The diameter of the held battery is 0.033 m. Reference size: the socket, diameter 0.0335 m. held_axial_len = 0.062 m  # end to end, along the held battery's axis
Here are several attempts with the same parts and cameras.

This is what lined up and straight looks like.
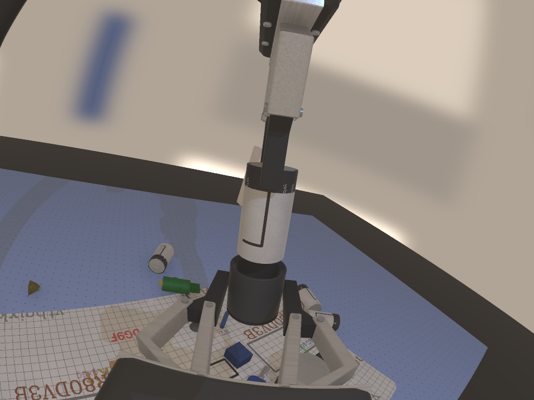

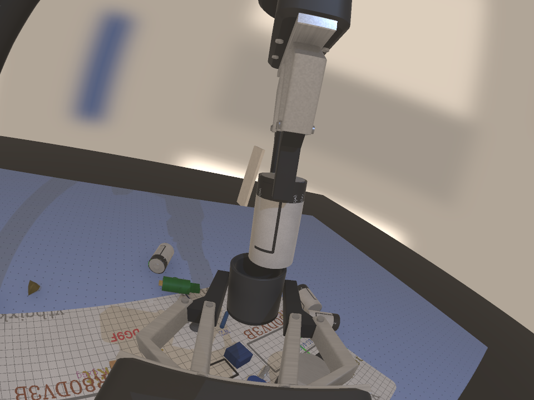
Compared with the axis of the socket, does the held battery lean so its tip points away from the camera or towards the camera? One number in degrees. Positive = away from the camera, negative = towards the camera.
0

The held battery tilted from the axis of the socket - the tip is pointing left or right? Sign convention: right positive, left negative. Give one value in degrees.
0
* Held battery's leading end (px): (270, 258)

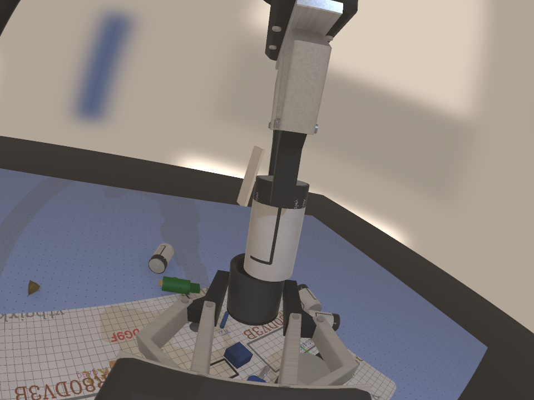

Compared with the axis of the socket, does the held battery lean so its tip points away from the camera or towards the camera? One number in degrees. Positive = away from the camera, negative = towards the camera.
-2

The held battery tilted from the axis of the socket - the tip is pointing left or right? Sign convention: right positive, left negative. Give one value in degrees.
-1
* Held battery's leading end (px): (267, 269)

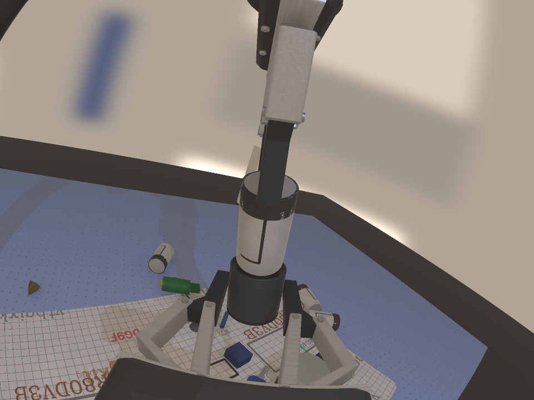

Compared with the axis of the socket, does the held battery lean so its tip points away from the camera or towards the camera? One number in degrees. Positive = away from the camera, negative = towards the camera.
+20
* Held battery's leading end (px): (259, 258)

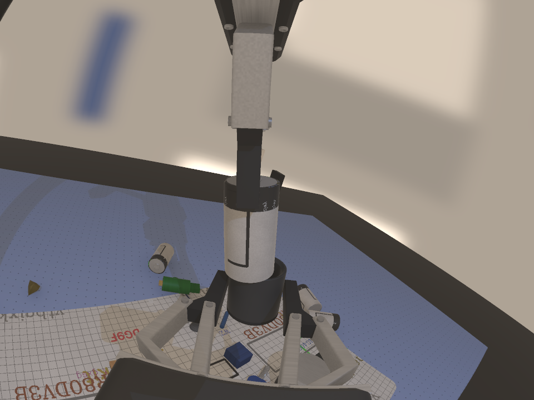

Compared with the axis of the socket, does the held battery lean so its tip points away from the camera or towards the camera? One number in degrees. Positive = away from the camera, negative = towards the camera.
+4

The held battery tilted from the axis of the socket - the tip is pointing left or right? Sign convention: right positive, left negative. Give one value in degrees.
+5
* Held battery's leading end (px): (249, 269)

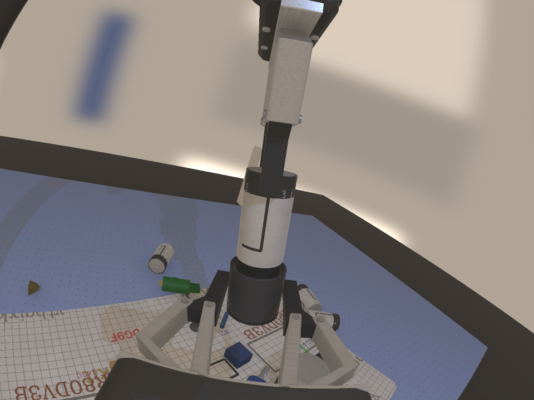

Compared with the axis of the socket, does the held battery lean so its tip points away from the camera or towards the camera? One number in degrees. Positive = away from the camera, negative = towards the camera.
0

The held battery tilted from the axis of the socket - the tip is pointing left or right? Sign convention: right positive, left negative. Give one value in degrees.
0
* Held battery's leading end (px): (259, 257)

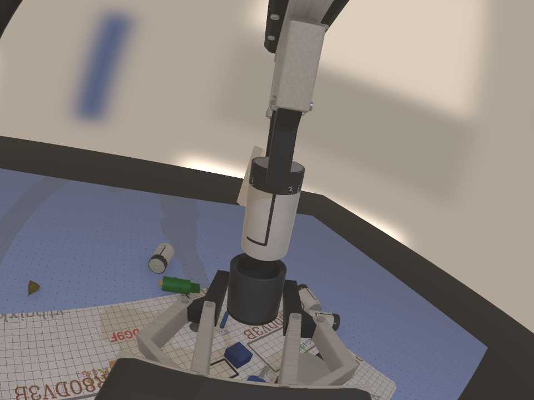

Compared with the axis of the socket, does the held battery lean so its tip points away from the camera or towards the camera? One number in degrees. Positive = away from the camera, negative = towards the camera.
+9

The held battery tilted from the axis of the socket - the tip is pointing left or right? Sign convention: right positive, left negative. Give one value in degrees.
-1
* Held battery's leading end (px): (264, 247)

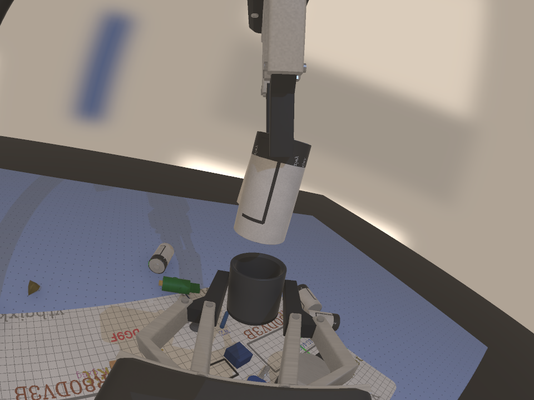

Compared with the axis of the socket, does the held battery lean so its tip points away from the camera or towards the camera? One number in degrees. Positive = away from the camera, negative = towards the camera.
-1

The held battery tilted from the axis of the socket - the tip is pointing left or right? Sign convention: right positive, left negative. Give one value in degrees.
-7
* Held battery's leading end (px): (259, 233)
